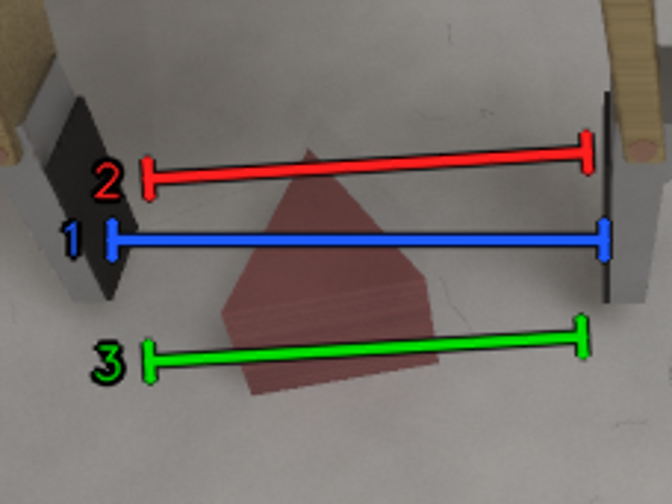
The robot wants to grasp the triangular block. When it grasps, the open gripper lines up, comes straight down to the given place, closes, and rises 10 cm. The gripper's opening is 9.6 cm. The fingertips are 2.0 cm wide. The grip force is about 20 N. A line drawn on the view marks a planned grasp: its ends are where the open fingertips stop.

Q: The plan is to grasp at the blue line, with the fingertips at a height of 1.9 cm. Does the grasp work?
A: Yes
